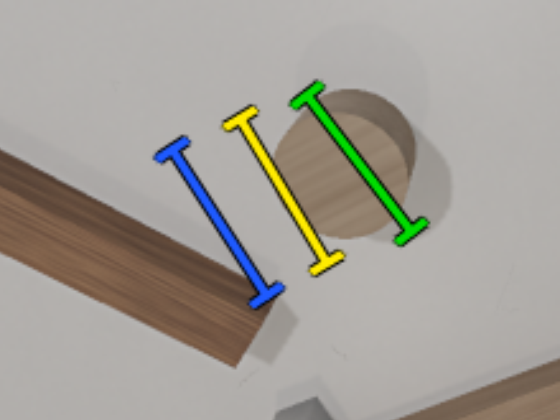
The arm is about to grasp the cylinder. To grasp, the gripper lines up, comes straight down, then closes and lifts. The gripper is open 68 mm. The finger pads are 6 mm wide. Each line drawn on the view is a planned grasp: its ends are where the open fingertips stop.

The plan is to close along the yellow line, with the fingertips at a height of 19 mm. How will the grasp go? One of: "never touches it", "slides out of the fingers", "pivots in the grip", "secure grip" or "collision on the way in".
slides out of the fingers
